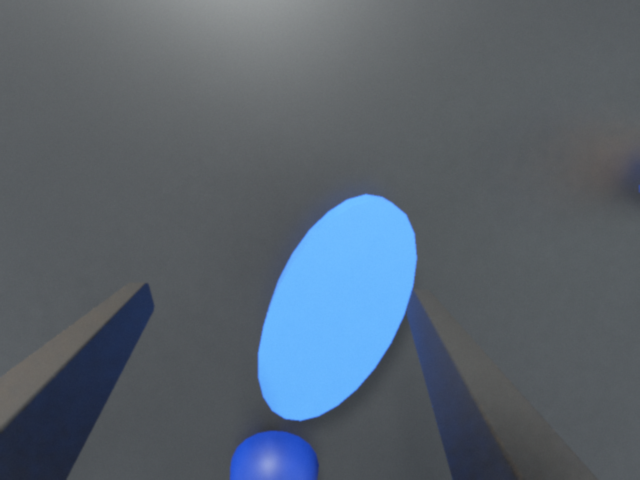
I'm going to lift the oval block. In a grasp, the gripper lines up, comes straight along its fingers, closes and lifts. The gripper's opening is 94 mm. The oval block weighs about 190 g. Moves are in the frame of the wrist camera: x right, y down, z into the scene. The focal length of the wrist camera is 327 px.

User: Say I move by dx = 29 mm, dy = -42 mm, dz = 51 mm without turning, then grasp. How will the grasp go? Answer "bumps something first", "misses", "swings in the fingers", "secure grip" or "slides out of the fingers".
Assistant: slides out of the fingers

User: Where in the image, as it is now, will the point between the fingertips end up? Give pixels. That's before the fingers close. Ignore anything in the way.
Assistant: (349, 199)
